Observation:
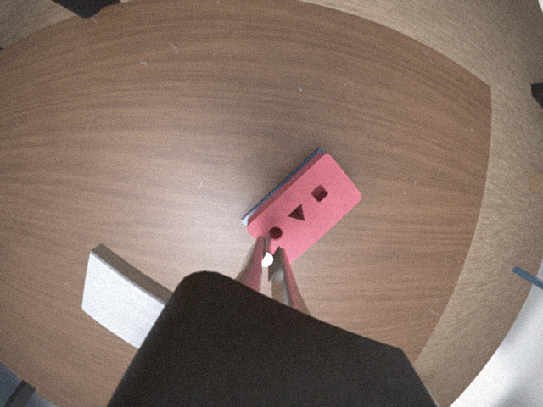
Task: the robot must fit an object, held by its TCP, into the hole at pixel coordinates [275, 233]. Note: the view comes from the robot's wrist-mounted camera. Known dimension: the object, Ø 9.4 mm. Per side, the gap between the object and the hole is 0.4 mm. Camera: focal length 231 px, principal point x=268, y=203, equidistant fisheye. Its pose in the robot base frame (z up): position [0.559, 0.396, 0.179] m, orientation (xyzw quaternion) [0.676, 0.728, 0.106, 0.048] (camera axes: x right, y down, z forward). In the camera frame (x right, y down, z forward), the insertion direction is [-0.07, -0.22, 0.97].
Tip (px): x=265, y=240
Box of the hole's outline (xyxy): [269, 227, 282, 239]
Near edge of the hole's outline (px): x=274, y=227
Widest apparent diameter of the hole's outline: 14 px
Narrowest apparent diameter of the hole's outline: 13 px
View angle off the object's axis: 22°
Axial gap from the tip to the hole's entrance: 1.7 mm
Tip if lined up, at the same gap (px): x=276, y=234
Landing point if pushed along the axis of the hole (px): x=265, y=239
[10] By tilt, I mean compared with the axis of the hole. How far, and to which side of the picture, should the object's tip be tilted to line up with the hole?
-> 3° to the left
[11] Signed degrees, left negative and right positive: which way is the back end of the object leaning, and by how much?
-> -3°
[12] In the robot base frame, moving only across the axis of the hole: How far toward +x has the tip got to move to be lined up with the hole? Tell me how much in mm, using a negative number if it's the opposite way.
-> -5.5
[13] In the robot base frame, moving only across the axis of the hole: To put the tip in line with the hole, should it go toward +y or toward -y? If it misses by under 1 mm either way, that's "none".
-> +y
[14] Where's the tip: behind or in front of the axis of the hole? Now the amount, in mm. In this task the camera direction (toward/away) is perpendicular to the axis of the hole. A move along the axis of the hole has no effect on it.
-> Behind, 3.1 mm
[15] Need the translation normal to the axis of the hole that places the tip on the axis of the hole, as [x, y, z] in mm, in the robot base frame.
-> [-5.5, 7.6, 0.0]
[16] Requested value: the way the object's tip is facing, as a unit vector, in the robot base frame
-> [0.00, 0.06, -1.00]
